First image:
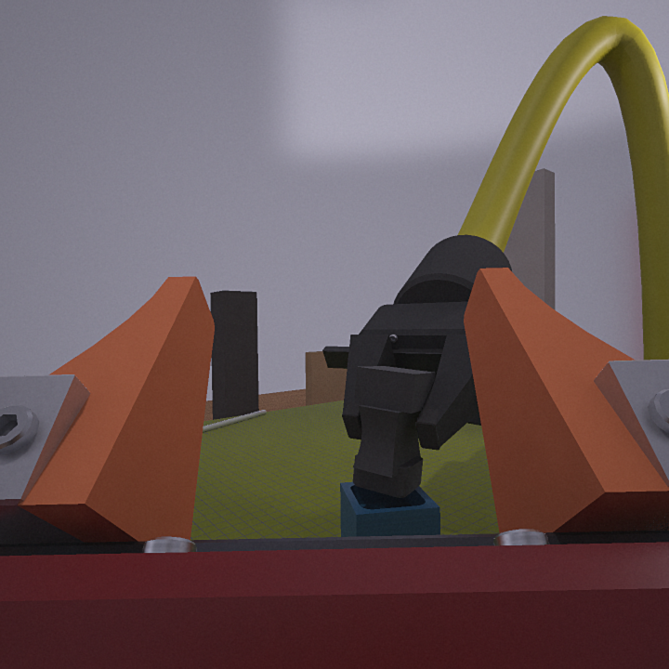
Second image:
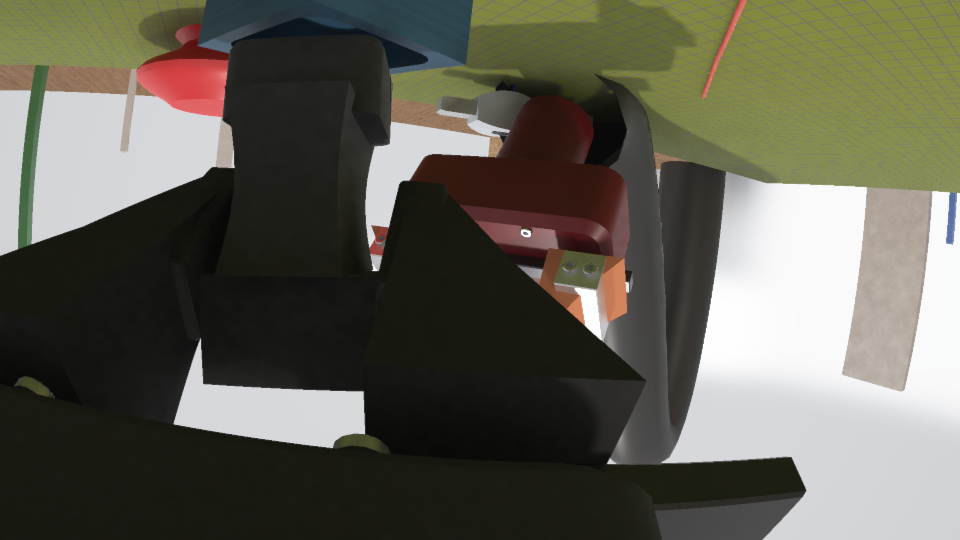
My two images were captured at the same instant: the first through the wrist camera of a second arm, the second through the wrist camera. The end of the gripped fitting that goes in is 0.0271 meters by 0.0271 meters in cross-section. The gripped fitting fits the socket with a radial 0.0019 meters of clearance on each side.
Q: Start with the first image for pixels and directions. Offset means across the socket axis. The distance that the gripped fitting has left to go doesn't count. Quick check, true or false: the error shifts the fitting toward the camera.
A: False

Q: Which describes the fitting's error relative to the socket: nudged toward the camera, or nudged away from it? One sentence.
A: It's nudged away from the camera.

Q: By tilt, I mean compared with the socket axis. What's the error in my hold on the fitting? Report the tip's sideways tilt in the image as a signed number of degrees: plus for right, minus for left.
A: -6°

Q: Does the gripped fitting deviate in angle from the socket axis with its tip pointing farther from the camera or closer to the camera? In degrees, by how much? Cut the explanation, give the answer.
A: Closer, 2 degrees

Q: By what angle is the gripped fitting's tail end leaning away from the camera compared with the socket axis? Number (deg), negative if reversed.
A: +2

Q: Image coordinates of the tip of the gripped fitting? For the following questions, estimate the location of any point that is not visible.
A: [387, 484]

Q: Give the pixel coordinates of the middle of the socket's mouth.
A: [386, 494]

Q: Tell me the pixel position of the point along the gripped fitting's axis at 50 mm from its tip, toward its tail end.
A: [396, 382]

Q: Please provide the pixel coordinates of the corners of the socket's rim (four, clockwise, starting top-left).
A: [348, 484], [406, 480], [429, 504], [362, 510]

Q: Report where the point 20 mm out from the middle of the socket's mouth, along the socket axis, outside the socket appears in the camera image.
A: [386, 452]

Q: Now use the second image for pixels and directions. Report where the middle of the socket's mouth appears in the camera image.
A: [328, 51]

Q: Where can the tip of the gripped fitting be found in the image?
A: [317, 62]

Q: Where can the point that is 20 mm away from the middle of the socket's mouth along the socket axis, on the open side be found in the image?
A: [315, 152]

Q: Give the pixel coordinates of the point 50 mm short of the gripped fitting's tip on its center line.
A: [308, 334]

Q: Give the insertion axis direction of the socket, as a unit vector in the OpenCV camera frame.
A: [0.10, -0.99, -0.10]

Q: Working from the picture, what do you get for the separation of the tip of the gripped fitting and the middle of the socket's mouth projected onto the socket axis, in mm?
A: 3.3 mm

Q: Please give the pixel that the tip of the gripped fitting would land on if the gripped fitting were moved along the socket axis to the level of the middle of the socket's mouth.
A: [319, 45]

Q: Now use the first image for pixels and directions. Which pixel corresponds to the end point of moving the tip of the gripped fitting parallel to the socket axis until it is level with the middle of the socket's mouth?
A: [387, 491]
